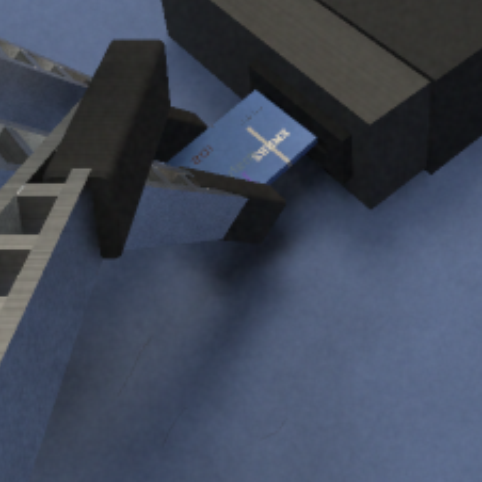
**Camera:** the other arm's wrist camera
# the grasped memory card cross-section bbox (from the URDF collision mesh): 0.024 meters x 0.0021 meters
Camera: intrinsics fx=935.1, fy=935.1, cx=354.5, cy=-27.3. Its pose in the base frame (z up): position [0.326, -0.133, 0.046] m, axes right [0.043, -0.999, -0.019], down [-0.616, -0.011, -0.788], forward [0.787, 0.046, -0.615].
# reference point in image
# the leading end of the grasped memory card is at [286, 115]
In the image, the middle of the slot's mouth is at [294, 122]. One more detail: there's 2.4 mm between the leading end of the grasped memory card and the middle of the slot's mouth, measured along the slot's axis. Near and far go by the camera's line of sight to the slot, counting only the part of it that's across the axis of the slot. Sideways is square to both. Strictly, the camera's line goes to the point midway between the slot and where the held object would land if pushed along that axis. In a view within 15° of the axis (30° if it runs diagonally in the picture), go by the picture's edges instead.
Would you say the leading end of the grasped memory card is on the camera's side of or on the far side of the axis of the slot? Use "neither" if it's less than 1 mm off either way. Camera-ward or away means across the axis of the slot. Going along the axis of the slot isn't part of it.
Camera's side

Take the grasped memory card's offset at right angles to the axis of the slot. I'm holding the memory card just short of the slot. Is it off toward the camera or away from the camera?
It's off toward the camera.

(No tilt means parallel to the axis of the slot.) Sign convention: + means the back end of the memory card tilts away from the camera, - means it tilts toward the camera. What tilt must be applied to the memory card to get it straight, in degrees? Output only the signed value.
-6.0

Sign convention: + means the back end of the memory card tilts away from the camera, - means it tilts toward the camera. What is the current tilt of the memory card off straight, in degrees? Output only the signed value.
+6.0

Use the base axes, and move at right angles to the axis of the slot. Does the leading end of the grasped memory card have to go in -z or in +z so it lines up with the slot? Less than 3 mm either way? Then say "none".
-z

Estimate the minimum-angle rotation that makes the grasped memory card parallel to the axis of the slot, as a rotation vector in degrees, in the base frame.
[6, 6, -2]

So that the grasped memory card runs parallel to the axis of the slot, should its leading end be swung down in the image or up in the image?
Down

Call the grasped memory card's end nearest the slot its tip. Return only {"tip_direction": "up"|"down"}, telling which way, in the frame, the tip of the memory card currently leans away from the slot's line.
{"tip_direction": "up"}

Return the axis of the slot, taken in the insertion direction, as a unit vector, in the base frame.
[0.71, -0.71, 0.00]
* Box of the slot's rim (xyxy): [264, 93, 326, 153]
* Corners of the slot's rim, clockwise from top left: [264, 93], [325, 144], [326, 153], [265, 102]
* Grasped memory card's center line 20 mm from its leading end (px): [227, 165]
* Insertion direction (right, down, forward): [0.74, -0.43, 0.52]
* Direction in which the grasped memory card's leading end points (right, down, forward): [0.70, -0.56, 0.44]
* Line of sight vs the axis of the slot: 66.2°
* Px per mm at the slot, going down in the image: 3.8
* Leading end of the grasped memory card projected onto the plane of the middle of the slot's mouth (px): [293, 110]
